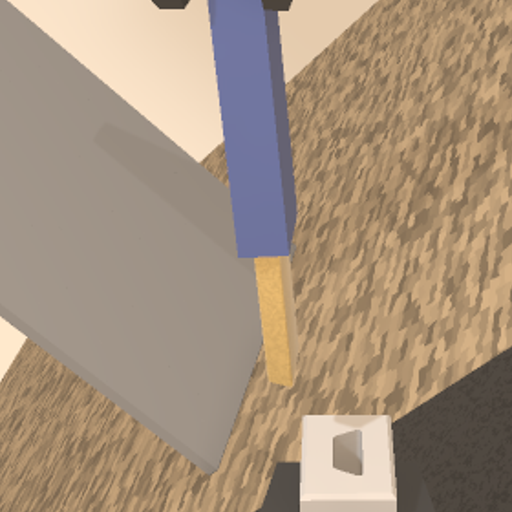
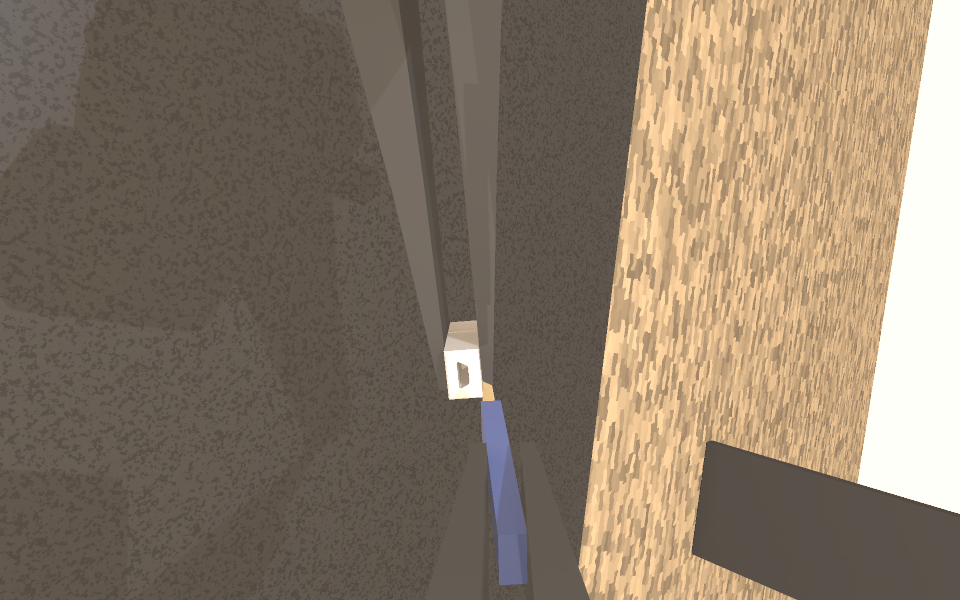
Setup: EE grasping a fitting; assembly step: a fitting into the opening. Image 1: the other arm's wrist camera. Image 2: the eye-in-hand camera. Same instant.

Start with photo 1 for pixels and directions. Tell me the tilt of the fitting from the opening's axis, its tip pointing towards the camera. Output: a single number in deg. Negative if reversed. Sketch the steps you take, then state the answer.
If it were straight, the fitting would be seen about 58° from end-on
It's seen about 59° from end-on
Its rear end leans 59 - 58 = 1° away from the camera, so its tip points towards the camera
Final answer: 1

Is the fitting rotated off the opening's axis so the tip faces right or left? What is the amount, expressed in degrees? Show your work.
Tip at (283, 368)
30 mm back along its center line: (247, 32)
If it were straight, that would be at (276, 31)
The difference has a component of 29.1 px left
At about 13.03 px/mm, that's 29.1 / 13.03 = 2.2 mm
Its rear end leans asin(2.2 / 30) = 4° that way, so its tip points right
Final answer: 4 degrees right

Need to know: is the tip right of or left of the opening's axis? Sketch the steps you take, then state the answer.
Tip at (283, 368), opening at (347, 452)
Gap along the axis ≈ 7.2 mm
Pushed straight in, it lands at (284, 438)
Its miss has a component of 62.6 px left
Scale that way ≈ 11.39 px/mm
Offset = 62.6 / 11.39 = 5.5 mm
Final answer: left

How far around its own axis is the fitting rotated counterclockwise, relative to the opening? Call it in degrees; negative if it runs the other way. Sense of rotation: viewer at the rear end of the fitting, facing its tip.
-3

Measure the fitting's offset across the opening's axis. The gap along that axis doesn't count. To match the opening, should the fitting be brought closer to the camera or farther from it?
Closer

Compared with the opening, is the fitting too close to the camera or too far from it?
Too far
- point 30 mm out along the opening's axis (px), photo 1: (348, 129)
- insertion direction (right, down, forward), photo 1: [0.00, 0.93, 0.38]
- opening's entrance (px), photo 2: (463, 375)
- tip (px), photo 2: (487, 394)
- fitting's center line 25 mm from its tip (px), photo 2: (495, 447)
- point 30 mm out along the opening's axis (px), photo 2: (455, 434)
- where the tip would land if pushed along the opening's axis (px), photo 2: (487, 381)
